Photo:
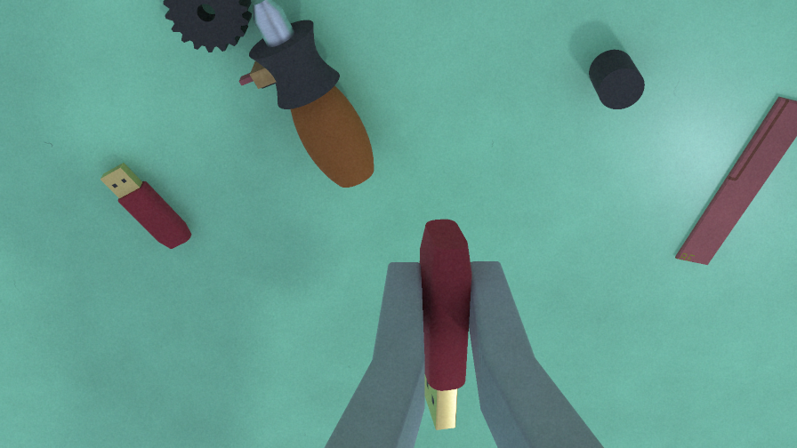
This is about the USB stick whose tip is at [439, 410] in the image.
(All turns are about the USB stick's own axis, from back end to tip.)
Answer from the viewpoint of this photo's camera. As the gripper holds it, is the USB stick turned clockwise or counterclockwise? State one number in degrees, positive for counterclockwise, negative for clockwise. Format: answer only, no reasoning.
11
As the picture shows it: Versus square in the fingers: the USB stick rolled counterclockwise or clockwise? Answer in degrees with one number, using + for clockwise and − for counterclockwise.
-11
